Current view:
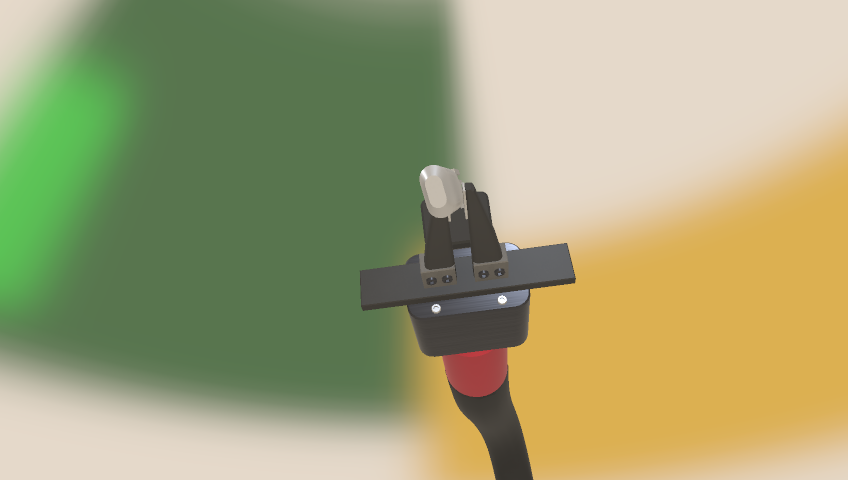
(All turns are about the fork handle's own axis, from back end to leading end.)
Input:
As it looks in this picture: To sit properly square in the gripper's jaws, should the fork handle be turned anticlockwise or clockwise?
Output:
clockwise

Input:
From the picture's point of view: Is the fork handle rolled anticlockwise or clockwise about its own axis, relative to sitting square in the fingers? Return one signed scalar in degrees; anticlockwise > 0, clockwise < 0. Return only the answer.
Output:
9

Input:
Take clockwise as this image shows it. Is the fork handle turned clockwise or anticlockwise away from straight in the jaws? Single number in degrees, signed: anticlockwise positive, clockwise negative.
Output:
9

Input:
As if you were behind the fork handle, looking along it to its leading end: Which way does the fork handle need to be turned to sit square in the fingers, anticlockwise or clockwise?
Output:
anticlockwise
